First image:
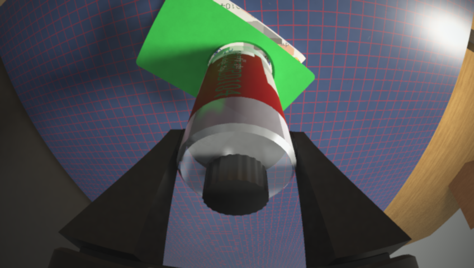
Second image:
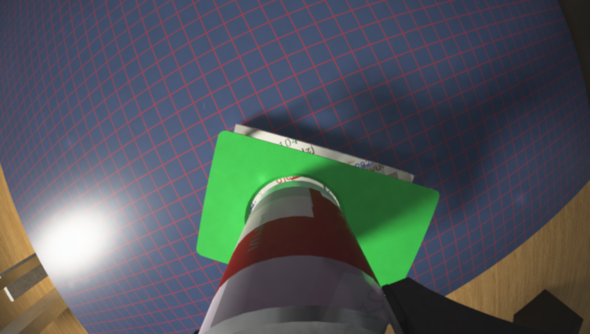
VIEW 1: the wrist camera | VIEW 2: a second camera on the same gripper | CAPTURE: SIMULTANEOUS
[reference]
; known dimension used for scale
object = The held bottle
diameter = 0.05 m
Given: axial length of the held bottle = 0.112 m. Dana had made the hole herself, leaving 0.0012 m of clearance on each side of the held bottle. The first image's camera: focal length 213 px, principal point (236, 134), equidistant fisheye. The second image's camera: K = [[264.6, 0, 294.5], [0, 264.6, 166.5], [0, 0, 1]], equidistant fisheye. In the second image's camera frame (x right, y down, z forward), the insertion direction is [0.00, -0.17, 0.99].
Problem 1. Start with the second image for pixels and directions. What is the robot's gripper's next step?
It's lined up and straight, so slide it straight in.
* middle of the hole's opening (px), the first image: (239, 74)
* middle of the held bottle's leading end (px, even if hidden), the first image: (238, 75)
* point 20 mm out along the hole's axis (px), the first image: (239, 85)
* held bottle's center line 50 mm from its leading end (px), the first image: (237, 108)
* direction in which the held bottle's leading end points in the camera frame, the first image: [0.02, -0.63, 0.77]
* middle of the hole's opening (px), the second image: (295, 223)
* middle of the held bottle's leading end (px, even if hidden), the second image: (296, 224)
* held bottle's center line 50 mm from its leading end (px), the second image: (298, 274)
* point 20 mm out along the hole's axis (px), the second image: (295, 238)
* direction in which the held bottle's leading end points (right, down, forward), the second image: [-0.01, -0.17, 0.99]
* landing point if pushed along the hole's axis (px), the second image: (296, 223)
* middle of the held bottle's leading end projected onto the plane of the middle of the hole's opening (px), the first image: (238, 74)
